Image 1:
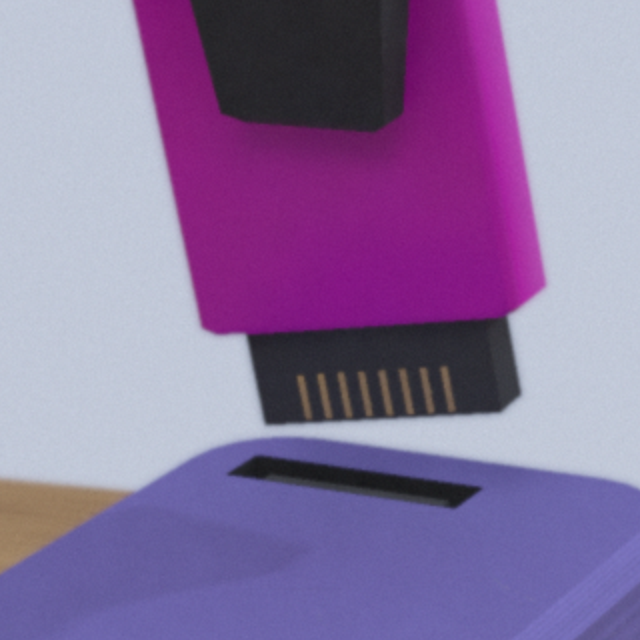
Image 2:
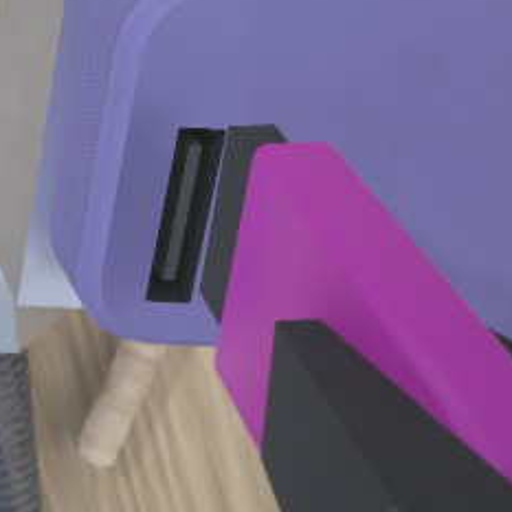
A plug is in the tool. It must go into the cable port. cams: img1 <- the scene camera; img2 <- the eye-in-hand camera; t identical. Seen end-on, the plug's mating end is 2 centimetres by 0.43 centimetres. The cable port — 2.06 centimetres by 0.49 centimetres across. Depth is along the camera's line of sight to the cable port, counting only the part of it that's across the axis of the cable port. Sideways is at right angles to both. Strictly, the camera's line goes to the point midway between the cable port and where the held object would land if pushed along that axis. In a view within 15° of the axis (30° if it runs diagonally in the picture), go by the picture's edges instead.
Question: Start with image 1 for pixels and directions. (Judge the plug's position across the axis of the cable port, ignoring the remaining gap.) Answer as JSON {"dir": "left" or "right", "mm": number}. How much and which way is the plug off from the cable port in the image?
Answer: {"dir": "right", "mm": 3.3}
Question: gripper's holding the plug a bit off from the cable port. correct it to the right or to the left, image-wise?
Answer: to the left
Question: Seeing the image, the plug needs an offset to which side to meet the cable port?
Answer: The left
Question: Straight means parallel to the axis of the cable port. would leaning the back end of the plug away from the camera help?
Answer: no
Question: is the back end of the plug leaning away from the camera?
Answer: yes
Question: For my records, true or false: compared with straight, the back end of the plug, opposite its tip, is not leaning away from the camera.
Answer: False
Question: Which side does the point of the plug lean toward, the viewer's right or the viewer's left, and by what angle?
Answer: The viewer's right, 7°
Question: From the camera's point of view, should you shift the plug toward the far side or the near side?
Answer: The far side
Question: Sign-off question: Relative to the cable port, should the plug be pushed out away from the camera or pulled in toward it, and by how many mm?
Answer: Out away from the camera, 3.6 mm
